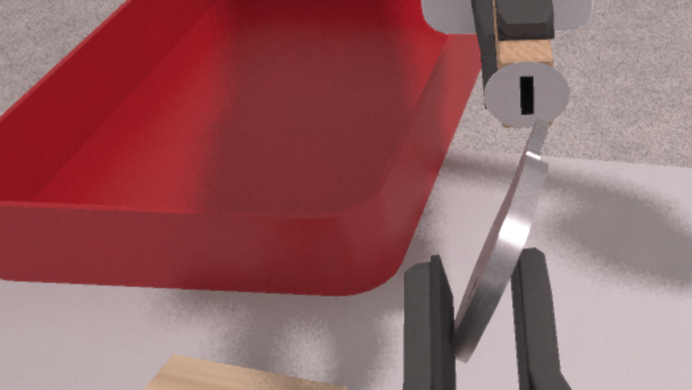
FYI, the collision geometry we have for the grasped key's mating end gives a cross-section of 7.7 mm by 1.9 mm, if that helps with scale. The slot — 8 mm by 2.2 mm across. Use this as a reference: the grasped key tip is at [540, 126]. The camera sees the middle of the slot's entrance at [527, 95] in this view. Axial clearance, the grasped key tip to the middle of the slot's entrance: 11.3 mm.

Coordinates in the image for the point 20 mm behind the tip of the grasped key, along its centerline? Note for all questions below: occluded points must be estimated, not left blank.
[513, 207]
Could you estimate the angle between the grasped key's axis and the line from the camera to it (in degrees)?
34°
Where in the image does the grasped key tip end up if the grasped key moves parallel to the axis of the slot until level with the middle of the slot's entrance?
[534, 77]
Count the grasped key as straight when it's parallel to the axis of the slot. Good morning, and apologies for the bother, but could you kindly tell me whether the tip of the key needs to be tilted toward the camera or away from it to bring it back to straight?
Toward
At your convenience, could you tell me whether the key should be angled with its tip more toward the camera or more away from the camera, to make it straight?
Toward
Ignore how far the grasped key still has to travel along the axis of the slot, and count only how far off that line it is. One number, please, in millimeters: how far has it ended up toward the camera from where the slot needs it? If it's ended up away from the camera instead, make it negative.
+3.6 mm
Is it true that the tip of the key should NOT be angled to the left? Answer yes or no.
no
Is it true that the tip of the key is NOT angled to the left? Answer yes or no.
yes
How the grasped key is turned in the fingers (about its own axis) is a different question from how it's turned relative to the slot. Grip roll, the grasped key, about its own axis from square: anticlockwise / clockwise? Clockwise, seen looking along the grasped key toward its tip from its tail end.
Clockwise
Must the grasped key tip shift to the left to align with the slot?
Yes
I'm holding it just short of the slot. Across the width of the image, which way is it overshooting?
To the right.
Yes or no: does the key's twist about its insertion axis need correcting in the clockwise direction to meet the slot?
No
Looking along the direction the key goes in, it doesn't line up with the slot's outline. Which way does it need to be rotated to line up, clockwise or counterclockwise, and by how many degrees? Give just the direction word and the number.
counterclockwise 21
